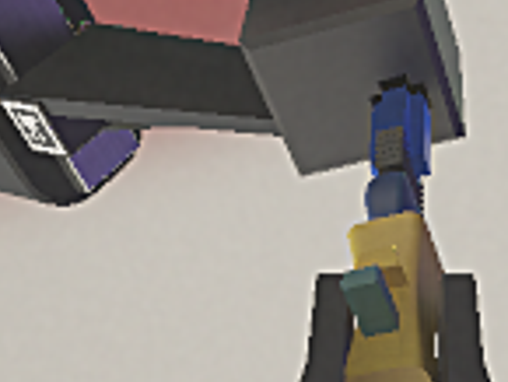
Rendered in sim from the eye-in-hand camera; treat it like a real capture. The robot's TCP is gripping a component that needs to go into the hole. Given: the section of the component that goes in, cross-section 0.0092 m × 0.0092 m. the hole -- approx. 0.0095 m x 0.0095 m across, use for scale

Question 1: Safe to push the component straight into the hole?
Yes. It's lined up and straight, so slide it straight in.
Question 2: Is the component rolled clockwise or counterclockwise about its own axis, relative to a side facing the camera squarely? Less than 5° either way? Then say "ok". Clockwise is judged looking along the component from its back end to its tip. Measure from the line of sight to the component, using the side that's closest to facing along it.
counterclockwise
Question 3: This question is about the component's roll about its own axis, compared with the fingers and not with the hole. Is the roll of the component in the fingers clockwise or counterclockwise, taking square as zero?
counterclockwise
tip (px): [401, 106]
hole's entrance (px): [401, 102]
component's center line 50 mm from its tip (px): [397, 296]
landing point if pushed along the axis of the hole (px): [401, 102]
